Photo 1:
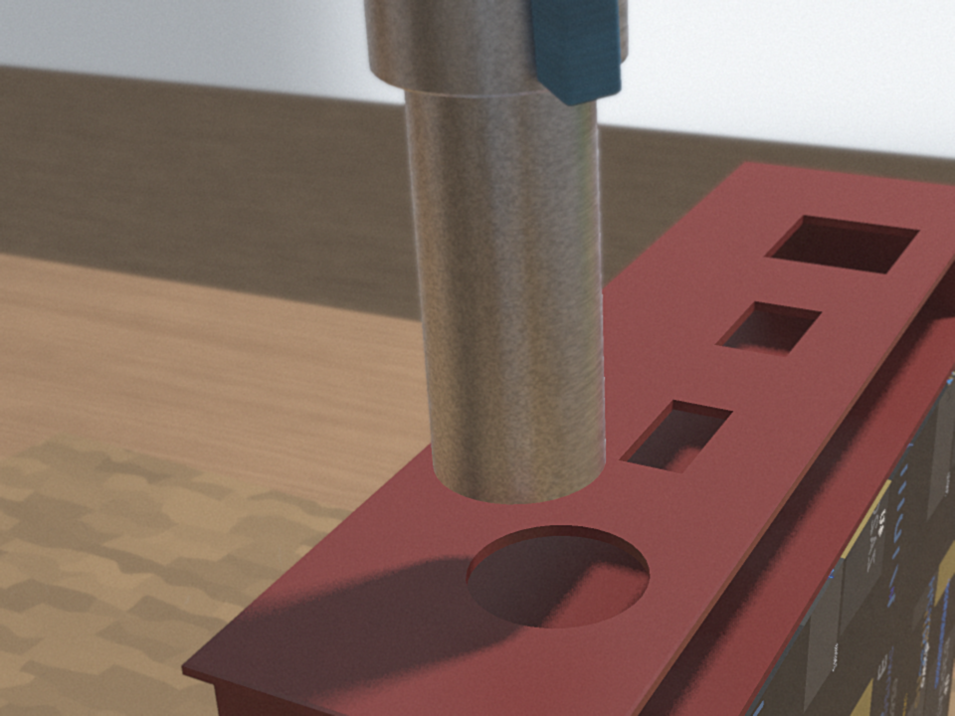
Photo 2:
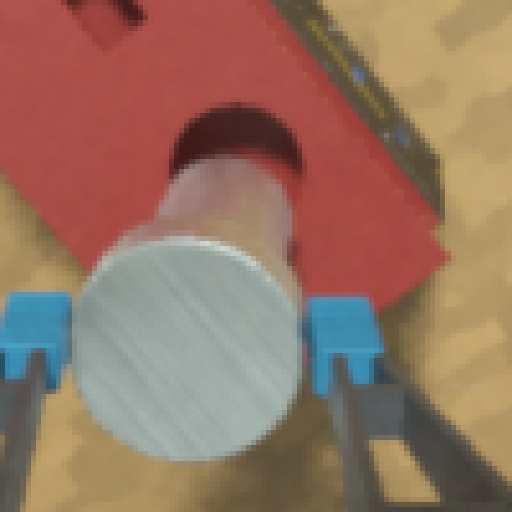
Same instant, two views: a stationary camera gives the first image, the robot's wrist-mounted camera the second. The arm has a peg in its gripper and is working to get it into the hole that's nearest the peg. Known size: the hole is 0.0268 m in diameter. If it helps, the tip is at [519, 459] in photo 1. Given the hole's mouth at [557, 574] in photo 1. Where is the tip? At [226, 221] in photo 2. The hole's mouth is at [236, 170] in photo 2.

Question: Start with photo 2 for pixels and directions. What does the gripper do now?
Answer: Move the peg 5 mm up in the image. Then guide it straight in.
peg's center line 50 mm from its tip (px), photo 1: [501, 113]
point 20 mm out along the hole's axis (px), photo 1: [552, 454]
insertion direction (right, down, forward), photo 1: [0.06, 0.90, 0.44]
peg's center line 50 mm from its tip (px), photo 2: [199, 306]
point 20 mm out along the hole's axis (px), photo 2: [228, 194]
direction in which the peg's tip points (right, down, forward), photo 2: [0.08, -0.29, 0.95]
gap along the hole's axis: 20 mm
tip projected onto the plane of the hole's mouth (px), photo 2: [234, 194]
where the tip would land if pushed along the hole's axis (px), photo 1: [525, 581]
